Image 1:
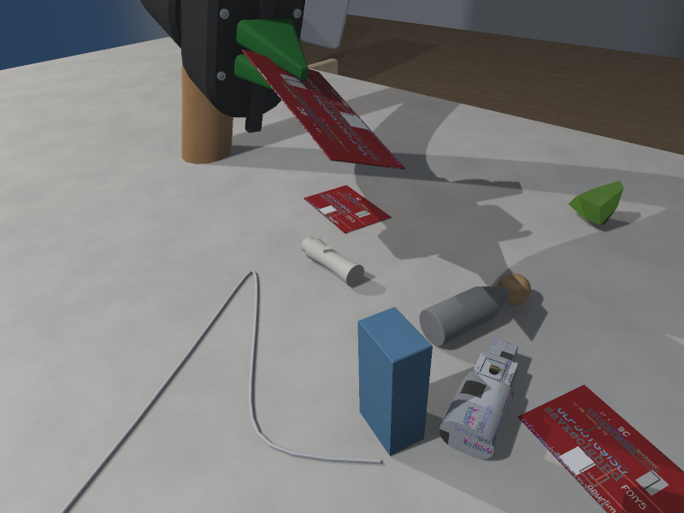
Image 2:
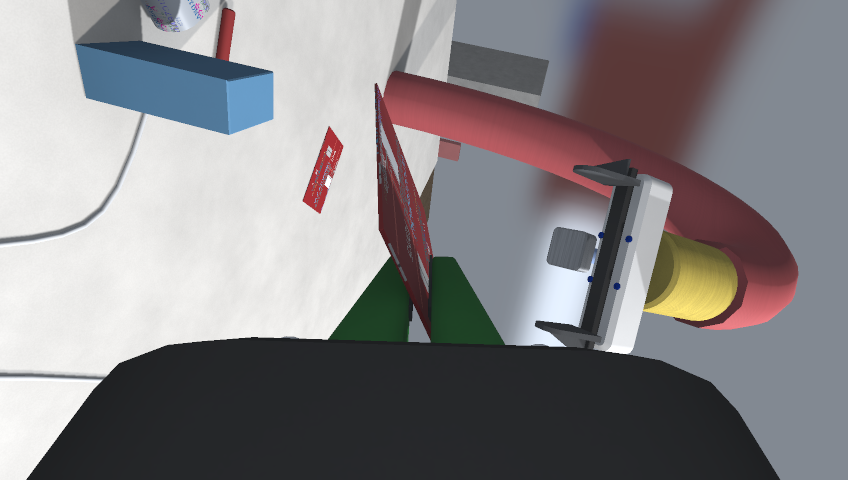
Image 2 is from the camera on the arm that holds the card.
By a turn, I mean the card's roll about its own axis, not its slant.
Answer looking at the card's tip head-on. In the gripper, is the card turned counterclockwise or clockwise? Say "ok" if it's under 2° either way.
Clockwise
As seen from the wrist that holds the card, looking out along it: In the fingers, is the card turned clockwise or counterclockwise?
Counterclockwise
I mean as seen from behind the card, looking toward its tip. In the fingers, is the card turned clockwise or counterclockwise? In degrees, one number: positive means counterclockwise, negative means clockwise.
18
